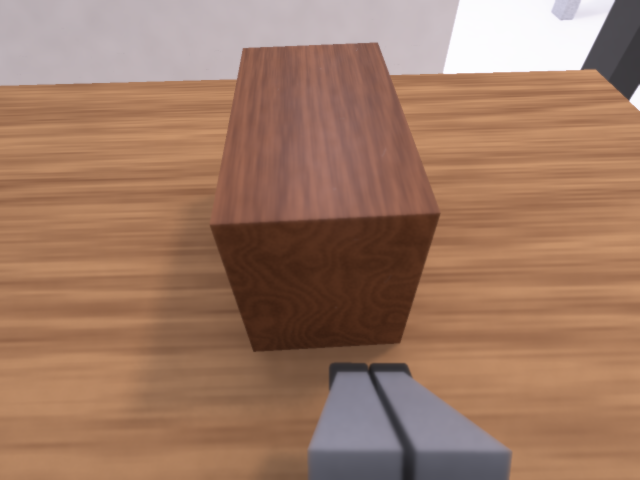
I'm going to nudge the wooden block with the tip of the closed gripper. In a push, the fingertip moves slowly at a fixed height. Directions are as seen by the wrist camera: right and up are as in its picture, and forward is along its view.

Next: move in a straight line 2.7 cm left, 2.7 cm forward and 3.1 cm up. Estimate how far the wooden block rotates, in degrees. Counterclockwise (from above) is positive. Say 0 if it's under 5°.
-13
